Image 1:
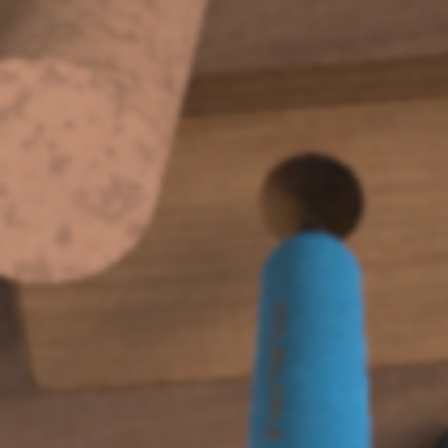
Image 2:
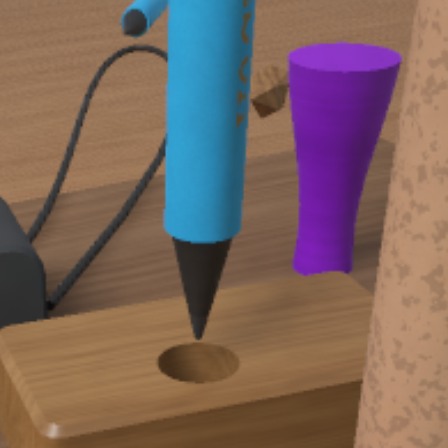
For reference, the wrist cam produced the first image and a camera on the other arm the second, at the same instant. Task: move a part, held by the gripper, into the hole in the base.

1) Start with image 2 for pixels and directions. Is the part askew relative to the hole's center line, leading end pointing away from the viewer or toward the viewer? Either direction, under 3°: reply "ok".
ok
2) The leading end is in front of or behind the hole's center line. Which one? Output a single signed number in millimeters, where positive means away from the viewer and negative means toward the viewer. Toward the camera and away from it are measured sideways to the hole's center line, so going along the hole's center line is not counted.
0.5
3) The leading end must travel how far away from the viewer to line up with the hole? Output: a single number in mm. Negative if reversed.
-0.5
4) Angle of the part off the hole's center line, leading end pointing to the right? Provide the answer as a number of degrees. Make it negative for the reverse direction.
0
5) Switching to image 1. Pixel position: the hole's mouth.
x=311, y=202
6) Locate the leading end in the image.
x=311, y=218
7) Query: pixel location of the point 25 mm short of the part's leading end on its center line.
x=310, y=283
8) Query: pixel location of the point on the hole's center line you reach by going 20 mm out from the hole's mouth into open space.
x=311, y=254
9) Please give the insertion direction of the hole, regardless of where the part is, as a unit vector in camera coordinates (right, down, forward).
[0.00, -0.39, 0.92]
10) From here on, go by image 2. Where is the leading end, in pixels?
x=198, y=337
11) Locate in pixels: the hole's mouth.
x=198, y=362
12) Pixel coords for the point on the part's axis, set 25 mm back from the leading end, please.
x=203, y=220
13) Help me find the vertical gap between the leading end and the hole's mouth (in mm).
5.3
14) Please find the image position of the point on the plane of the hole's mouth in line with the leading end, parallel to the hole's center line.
x=197, y=361
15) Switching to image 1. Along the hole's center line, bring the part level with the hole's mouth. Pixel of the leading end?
x=311, y=205
